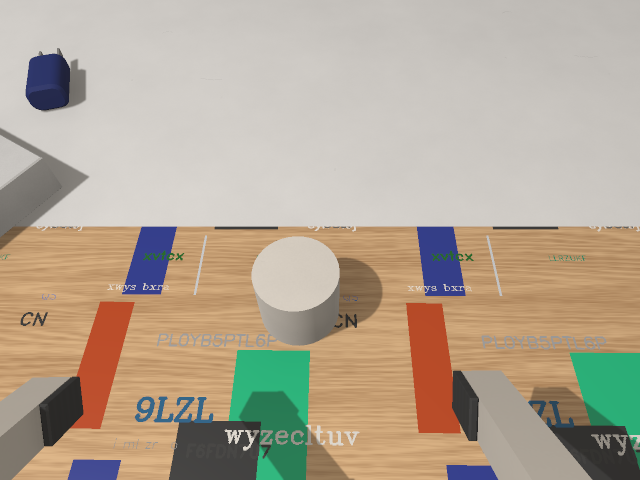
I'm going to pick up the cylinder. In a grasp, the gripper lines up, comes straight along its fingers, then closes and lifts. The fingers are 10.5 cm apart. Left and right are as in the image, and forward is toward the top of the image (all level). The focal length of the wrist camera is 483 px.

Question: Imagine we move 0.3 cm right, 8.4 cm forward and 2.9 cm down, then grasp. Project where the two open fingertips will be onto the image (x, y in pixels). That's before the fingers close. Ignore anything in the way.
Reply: (171, 224) and (413, 219)

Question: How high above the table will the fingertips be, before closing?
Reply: 4.8 cm

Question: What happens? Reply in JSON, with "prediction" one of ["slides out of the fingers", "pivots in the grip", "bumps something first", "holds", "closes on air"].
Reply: {"prediction": "closes on air"}

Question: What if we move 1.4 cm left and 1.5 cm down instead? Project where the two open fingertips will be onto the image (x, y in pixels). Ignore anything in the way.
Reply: (56, 410) and (395, 405)

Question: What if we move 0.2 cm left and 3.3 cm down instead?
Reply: (118, 426) and (427, 421)

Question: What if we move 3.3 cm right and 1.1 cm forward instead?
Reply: (201, 357) and (558, 352)

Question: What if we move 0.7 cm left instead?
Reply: (56, 394) and (425, 389)

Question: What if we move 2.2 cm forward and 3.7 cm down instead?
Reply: (141, 367) and (422, 363)
